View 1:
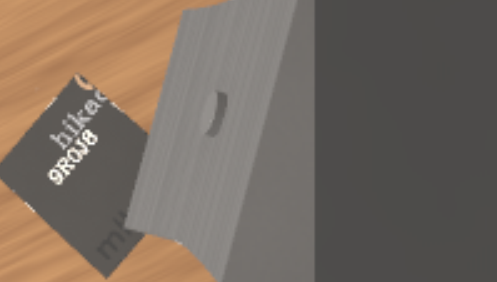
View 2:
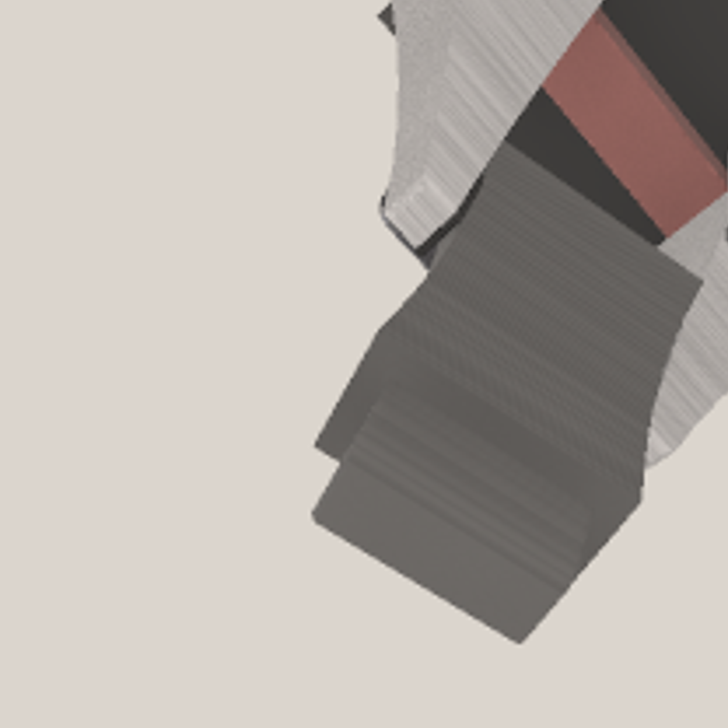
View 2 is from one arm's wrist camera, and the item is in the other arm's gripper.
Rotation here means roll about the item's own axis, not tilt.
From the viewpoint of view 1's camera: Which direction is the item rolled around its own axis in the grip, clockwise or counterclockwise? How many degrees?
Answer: Clockwise, 15°
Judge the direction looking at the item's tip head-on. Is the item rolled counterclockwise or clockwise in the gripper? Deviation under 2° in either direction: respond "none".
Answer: Counterclockwise
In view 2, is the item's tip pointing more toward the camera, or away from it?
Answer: Toward
